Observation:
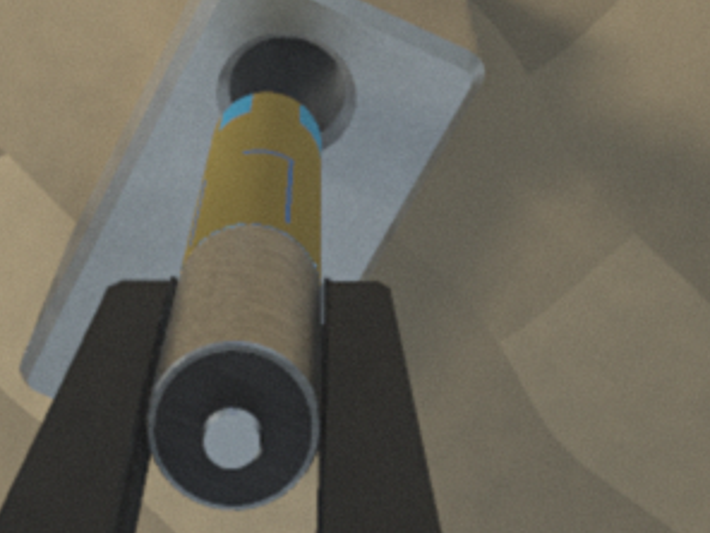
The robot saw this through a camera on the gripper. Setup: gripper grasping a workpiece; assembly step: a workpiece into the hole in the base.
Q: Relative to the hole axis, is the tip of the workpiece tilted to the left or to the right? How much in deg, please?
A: left, 1°
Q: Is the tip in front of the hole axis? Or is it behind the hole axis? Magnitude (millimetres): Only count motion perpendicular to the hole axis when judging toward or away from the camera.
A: behind, 0.7 mm
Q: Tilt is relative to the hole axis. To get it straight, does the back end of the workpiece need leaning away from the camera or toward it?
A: Away from the camera
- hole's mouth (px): (286,96)
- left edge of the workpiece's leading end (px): (212,138)
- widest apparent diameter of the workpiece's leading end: 110 px
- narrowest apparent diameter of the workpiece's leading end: 107 px
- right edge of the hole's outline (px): (344,104)
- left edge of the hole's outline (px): (227,88)
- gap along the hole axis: 10.4 mm
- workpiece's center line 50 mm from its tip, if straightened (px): (210,524)
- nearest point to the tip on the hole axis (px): (280,142)
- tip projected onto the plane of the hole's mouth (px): (273,99)
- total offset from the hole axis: 1.8 mm
